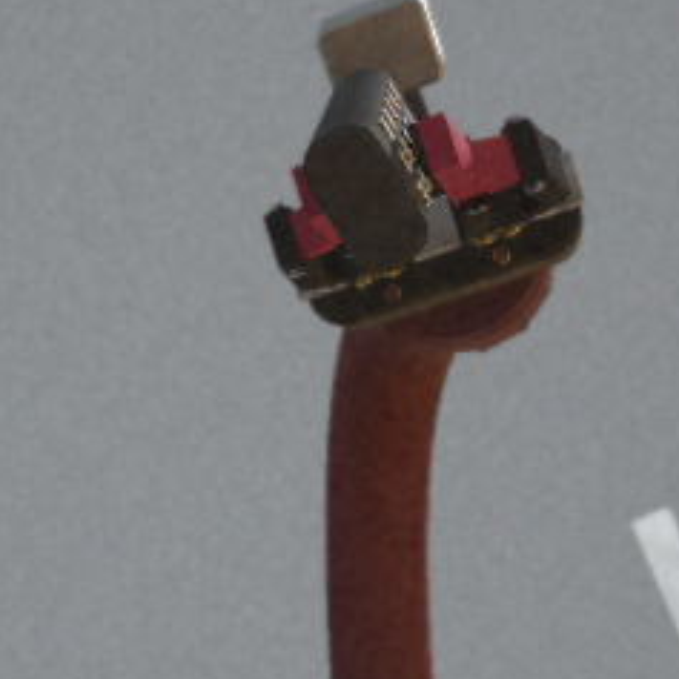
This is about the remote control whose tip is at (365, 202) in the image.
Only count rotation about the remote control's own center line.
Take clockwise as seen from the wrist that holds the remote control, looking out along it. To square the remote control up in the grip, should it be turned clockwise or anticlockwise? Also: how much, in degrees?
anticlockwise, 11 degrees

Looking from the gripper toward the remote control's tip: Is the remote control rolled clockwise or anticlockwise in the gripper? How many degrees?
clockwise, 11 degrees

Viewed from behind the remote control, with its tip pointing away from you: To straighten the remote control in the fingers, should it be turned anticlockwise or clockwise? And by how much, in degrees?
anticlockwise, 11 degrees

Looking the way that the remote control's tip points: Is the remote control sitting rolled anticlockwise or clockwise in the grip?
clockwise
